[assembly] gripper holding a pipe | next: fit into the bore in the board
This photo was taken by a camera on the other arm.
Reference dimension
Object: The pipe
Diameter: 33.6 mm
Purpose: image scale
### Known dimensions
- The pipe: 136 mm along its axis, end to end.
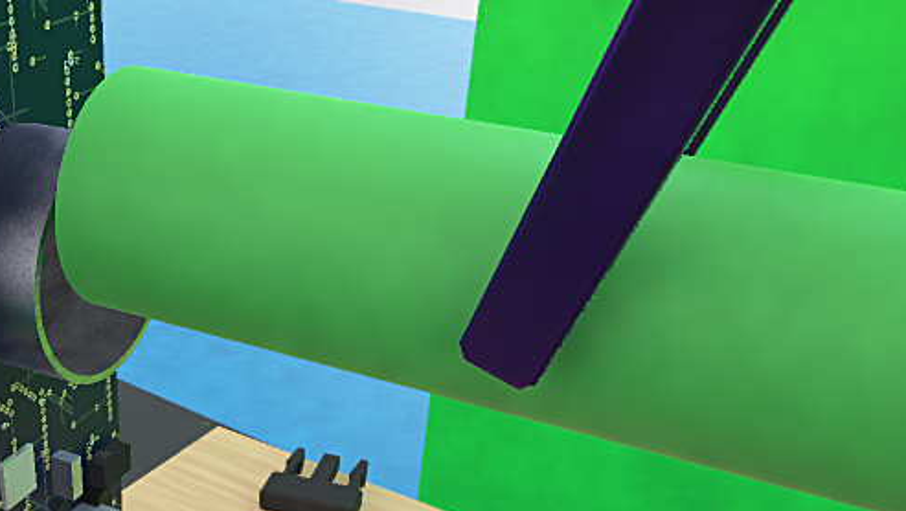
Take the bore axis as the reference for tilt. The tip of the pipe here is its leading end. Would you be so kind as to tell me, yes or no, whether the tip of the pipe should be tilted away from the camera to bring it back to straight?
Yes
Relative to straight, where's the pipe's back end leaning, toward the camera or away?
It's leaning away from the camera.
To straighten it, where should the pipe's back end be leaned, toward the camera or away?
It should be leaned toward the camera.
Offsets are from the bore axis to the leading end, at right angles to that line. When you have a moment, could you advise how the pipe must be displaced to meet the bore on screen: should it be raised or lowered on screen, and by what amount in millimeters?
Lowered, 11.0 mm
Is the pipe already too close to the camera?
Yes
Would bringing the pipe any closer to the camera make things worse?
Yes
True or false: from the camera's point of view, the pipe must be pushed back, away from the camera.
True
